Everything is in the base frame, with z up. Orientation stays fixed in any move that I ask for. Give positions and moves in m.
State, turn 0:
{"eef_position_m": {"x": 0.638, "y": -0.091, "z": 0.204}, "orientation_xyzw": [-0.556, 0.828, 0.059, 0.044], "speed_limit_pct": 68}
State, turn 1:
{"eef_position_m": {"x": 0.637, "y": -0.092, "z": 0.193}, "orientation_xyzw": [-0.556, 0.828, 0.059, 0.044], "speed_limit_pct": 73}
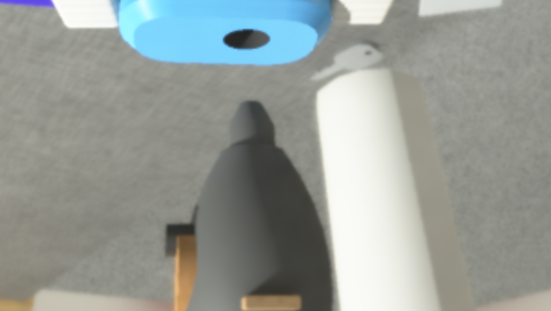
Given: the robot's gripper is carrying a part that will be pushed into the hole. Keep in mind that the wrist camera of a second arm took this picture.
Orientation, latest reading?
[-0.556, 0.828, 0.059, 0.044]

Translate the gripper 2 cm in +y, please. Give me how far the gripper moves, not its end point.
{"x": 0.000, "y": 0.020, "z": 0.000}

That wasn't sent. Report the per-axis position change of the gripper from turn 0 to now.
{"x": -0.001, "y": -0.001, "z": -0.011}
